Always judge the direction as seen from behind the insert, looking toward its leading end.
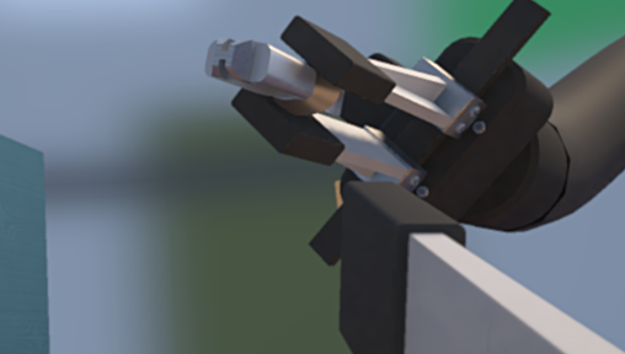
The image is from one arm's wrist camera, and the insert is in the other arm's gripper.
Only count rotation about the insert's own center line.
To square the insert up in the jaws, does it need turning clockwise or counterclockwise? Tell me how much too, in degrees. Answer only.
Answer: 32° counterclockwise
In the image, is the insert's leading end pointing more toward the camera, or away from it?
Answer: toward
